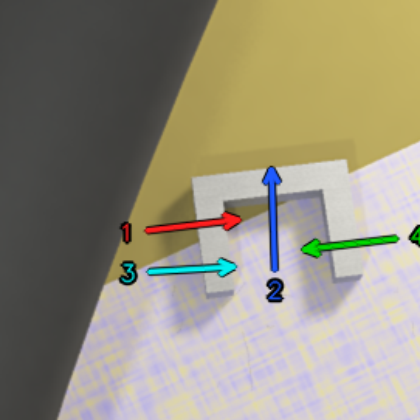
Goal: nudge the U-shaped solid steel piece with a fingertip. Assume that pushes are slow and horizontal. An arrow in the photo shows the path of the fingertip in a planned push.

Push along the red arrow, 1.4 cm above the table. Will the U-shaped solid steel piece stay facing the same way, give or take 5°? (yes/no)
yes
